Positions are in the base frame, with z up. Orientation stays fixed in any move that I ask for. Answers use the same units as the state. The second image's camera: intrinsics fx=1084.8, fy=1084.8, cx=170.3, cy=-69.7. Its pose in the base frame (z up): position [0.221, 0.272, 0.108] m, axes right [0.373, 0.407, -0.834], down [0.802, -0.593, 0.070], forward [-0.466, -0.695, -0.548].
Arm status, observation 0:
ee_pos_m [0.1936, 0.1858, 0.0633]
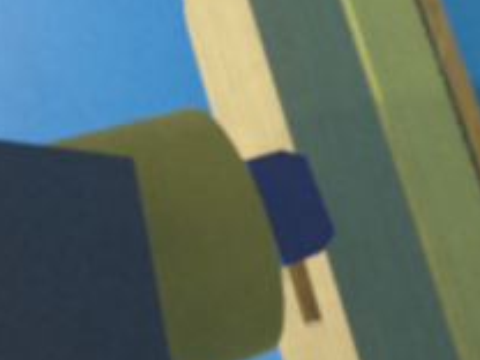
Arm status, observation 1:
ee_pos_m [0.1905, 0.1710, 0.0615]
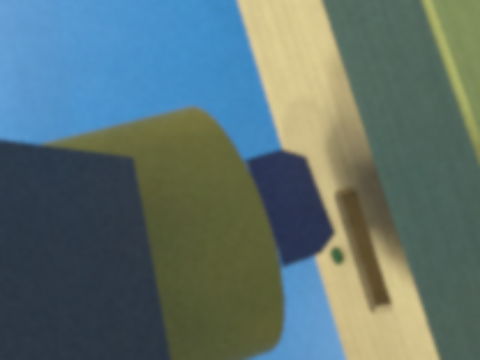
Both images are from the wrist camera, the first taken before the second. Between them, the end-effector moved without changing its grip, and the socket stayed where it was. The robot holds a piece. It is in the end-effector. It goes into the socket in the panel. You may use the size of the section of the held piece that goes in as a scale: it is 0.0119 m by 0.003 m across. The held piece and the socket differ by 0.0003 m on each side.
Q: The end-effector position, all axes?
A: [0.1905, 0.1710, 0.0615]
